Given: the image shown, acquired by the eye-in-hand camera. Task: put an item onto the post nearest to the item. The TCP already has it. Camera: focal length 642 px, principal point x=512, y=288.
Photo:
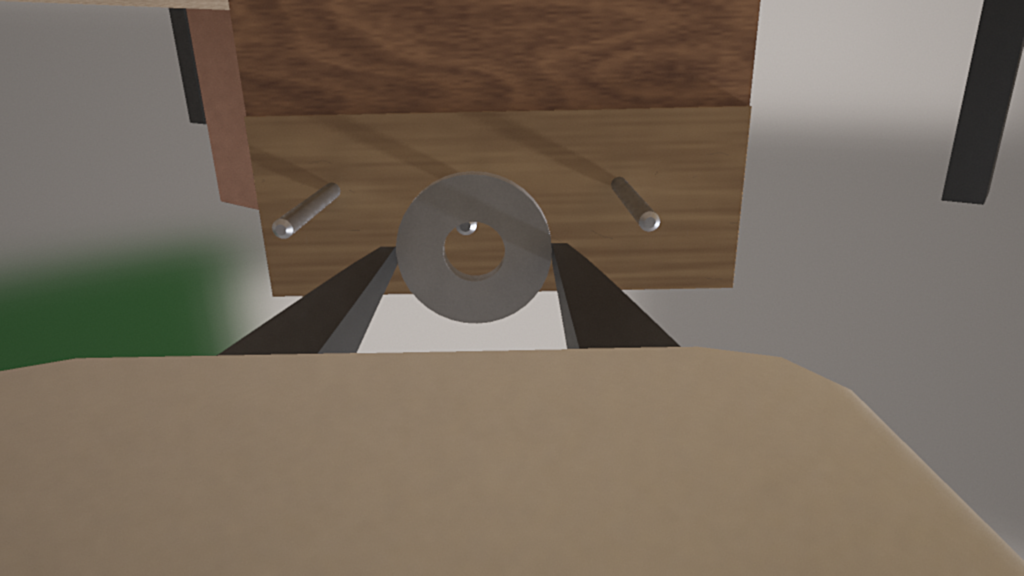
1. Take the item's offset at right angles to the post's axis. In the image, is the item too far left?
No
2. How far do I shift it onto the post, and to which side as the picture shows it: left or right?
4.0 mm to the left
